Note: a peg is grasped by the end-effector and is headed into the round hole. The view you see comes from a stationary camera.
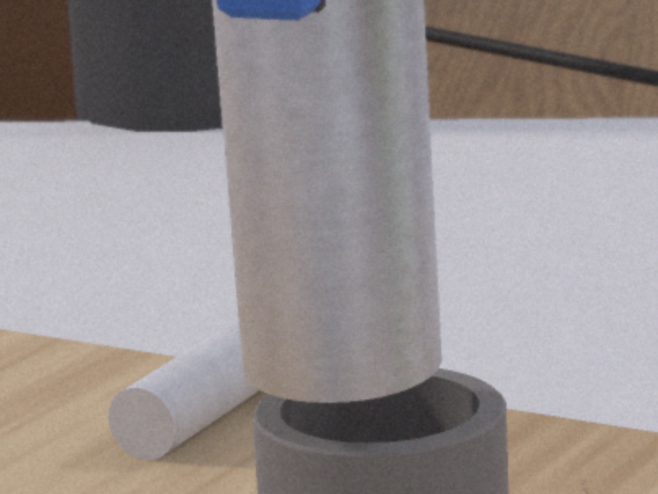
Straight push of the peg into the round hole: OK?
No. Tilt the peg's back end 3° away from the viewer, pivoting on its bottom. Shift the peg 4 mm to the right and 3 mm away from the viewer. Then slide it straight in.
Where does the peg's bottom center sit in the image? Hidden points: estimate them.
(342, 362)
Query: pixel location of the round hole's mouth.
(379, 406)
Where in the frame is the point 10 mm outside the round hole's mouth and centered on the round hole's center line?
(376, 327)
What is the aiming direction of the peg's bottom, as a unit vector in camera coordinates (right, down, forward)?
[0.03, 0.93, 0.36]
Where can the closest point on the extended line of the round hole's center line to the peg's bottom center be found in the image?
(377, 352)
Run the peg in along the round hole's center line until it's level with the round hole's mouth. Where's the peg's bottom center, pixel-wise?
(345, 417)
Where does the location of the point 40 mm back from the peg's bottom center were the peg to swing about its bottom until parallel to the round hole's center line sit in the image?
(326, 27)
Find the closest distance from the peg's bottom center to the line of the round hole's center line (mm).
5 mm
